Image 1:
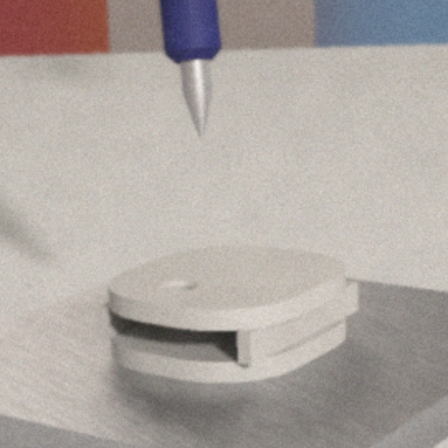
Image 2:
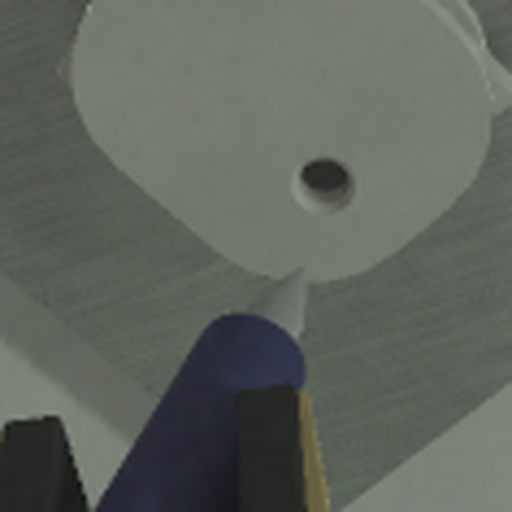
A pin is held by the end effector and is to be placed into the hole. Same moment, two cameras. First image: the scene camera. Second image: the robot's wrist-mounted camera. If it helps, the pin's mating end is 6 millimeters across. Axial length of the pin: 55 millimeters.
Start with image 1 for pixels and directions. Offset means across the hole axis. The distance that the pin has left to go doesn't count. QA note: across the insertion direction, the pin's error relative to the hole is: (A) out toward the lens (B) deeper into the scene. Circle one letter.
B

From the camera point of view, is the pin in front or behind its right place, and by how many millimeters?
Behind, 1.6 mm

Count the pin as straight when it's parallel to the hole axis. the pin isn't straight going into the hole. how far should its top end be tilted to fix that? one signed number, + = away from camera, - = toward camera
-13°

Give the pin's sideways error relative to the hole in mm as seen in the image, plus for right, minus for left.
+5.7 mm

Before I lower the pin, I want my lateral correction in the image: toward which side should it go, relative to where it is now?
The left.

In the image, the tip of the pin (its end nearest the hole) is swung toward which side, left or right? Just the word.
right
